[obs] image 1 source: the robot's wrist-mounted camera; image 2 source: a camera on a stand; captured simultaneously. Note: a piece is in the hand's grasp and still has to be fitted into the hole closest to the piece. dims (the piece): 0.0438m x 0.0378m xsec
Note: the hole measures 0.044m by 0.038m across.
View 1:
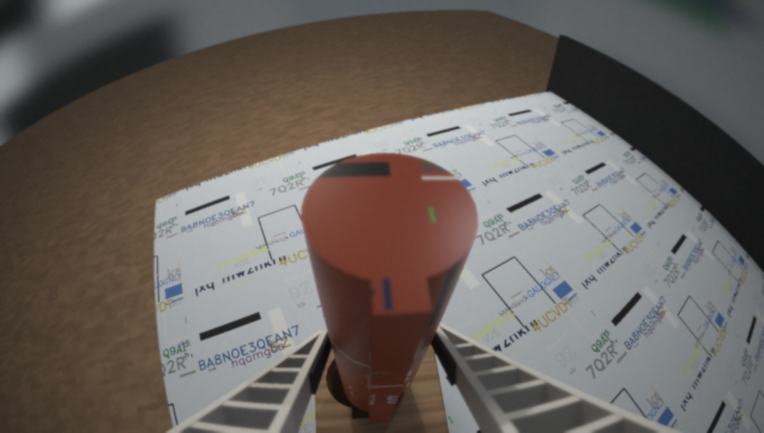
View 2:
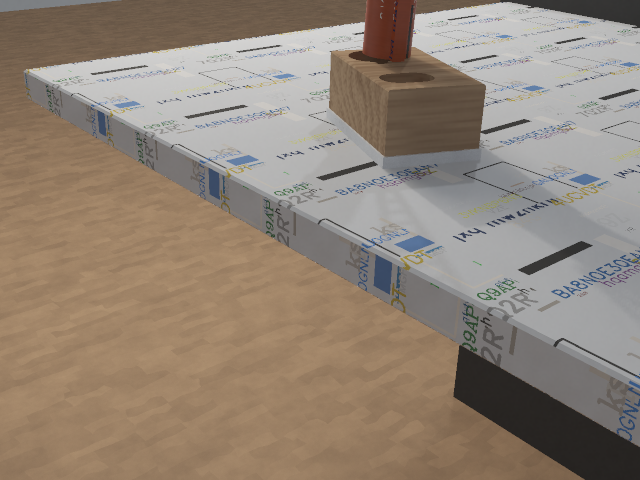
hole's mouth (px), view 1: (358, 377)
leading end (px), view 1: (375, 381)
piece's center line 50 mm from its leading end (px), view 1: (378, 354)
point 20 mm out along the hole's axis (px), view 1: (355, 367)
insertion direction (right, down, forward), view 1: [0.00, 0.69, 0.72]
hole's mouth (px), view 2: (372, 56)
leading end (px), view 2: (386, 53)
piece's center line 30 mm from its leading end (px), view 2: (390, 14)
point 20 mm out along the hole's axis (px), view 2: (373, 30)
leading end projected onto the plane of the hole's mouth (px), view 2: (386, 56)
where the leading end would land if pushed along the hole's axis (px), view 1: (375, 382)
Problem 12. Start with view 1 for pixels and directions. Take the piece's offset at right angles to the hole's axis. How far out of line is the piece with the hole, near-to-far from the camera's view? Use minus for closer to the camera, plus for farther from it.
-4.4 mm
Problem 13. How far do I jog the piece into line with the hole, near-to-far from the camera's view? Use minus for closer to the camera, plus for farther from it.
+4.4 mm
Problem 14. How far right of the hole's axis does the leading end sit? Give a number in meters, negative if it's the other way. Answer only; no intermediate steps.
0.0098
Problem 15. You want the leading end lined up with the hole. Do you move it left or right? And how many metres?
left, 0.0098 m
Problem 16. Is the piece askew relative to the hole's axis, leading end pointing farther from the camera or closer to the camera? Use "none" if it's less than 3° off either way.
none
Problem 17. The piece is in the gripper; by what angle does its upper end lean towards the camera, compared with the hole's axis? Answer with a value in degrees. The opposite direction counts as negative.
1
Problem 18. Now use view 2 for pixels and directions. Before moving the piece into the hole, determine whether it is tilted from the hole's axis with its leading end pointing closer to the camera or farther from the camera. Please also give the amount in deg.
0°
